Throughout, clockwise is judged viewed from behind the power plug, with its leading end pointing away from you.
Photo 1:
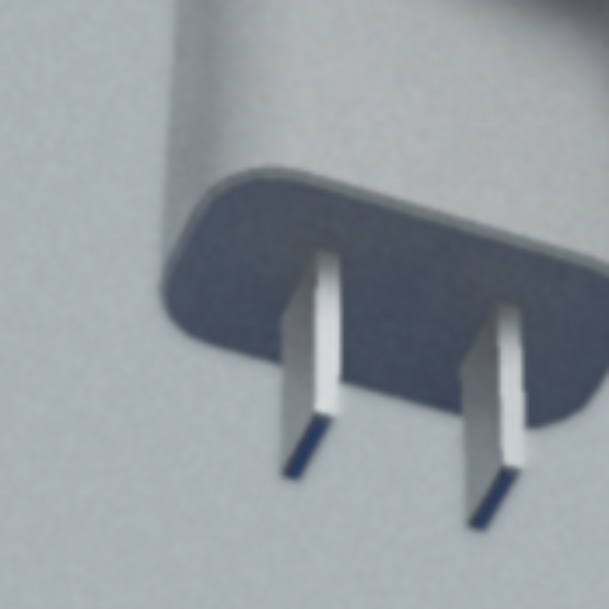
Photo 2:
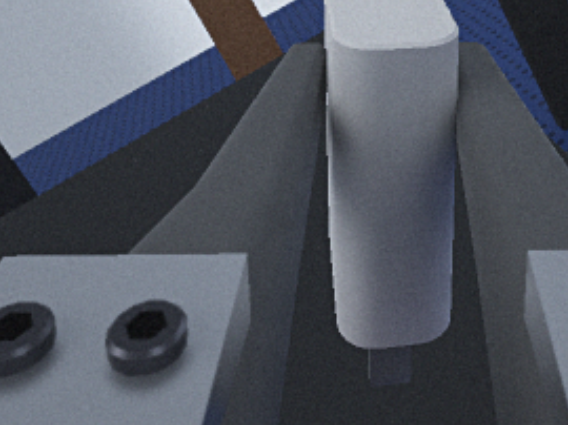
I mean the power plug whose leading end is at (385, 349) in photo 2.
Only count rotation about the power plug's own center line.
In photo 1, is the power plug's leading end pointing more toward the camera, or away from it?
toward
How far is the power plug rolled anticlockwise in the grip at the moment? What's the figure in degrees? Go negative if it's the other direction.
7.4
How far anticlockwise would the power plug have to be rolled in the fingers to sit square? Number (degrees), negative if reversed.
-7.4
